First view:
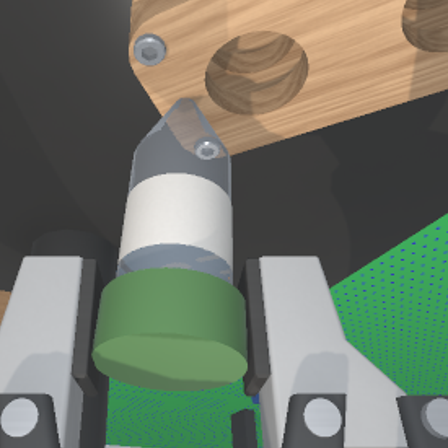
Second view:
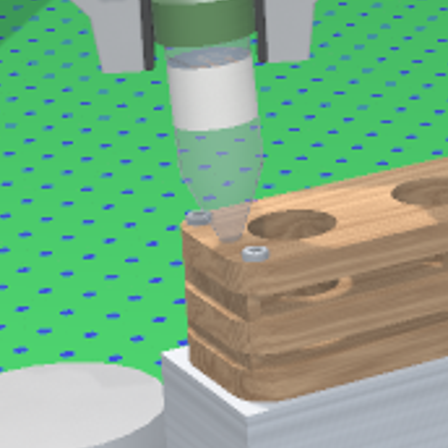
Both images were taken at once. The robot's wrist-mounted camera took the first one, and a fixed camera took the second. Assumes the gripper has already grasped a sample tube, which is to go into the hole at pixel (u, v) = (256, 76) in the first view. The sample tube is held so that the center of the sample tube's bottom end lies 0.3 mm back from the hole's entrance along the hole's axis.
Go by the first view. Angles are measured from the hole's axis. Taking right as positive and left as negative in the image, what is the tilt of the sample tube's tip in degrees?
3°
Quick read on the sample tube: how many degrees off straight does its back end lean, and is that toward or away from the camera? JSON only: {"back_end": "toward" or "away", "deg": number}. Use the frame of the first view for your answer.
{"back_end": "toward", "deg": 3}
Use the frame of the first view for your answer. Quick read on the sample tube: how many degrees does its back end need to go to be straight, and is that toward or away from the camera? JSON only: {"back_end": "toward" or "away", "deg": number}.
{"back_end": "away", "deg": 3}
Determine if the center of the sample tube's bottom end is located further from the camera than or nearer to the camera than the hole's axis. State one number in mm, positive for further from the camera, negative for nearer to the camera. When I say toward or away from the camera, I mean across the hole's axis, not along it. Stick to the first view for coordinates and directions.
5.5
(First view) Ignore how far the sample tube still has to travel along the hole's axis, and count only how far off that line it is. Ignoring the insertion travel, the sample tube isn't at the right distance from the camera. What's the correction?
Bring it closer to the camera.
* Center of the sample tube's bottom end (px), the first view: (185, 106)
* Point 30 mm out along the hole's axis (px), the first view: (272, 194)
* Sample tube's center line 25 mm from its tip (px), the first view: (179, 195)
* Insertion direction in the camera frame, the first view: [0.00, -0.84, 0.54]
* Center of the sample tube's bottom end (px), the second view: (230, 239)
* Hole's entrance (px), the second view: (292, 224)
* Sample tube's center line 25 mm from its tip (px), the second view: (217, 133)
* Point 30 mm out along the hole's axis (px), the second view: (285, 99)
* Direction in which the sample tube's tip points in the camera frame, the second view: [0.09, 0.98, 0.18]
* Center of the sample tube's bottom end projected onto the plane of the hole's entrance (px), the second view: (230, 240)
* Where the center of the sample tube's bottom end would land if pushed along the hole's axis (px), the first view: (185, 105)
